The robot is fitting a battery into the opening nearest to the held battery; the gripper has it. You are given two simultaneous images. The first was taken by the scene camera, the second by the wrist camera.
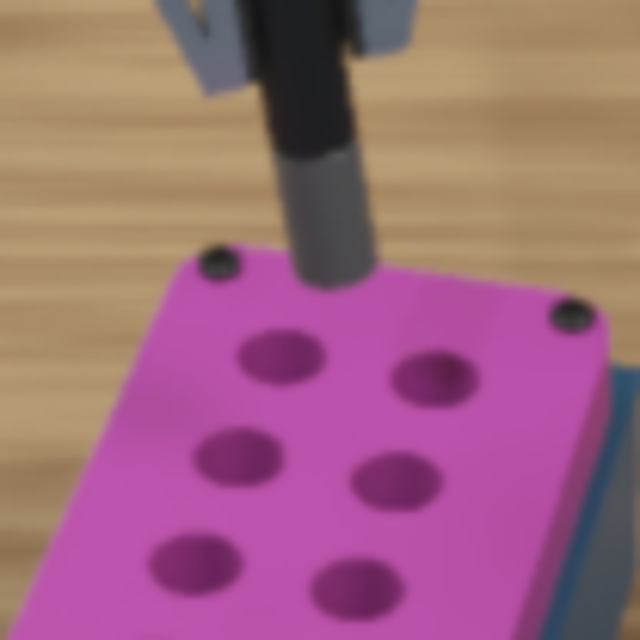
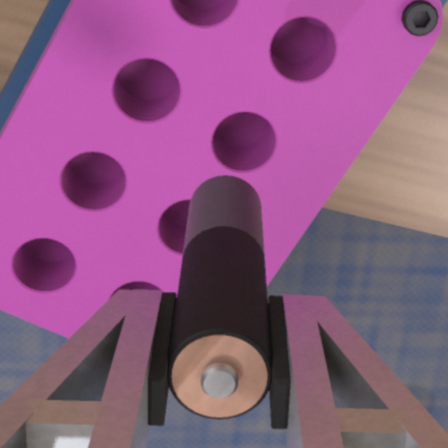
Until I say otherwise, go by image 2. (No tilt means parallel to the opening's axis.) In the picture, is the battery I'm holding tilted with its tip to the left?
No

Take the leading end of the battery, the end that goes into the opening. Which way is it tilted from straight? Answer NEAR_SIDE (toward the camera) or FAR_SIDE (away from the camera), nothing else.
FAR_SIDE

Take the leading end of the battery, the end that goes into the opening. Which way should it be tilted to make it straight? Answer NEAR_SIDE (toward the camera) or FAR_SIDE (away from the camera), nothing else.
NEAR_SIDE

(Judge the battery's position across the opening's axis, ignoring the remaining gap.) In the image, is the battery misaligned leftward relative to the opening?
Yes

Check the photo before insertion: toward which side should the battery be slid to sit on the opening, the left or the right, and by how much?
The right, 5 mm

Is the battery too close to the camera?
Yes.

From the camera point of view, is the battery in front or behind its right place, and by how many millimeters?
In front, 4 mm
